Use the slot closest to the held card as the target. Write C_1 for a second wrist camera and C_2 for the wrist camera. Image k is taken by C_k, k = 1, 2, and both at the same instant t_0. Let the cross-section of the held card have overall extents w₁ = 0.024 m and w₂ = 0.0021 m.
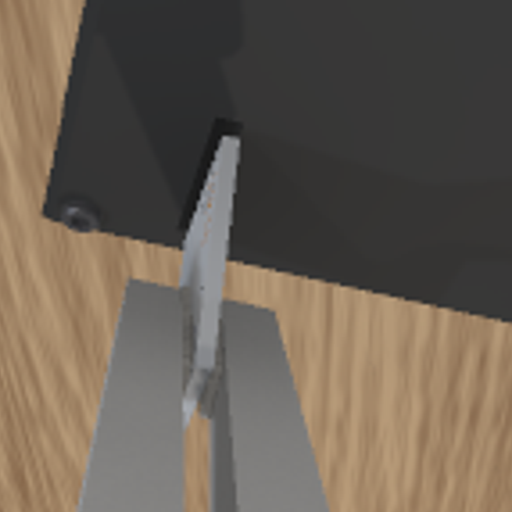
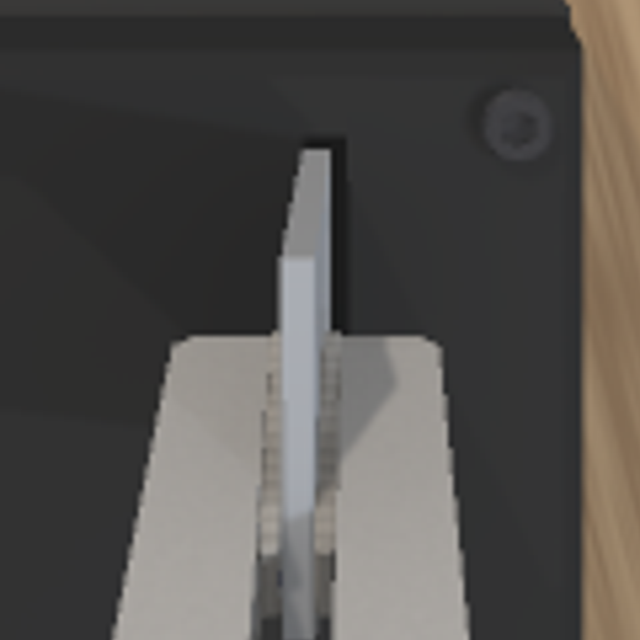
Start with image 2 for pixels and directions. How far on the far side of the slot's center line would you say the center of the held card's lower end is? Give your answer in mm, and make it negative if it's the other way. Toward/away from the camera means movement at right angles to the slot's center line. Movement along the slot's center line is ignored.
0.0
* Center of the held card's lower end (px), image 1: (211, 191)
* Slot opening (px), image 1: (208, 179)
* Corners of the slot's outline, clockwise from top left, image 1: (215, 116), (244, 123), (202, 235), (176, 229)
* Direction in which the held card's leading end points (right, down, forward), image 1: [0.17, -0.73, 0.67]
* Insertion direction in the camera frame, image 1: [0.17, -0.72, 0.67]
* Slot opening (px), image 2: (324, 297)
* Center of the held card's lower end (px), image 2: (317, 302)
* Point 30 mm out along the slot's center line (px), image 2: (309, 434)
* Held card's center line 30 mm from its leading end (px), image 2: (299, 440)
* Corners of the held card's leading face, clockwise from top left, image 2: (303, 148), (330, 148), (330, 455), (303, 455)
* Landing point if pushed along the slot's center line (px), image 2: (317, 296)
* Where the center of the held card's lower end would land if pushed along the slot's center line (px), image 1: (212, 180)
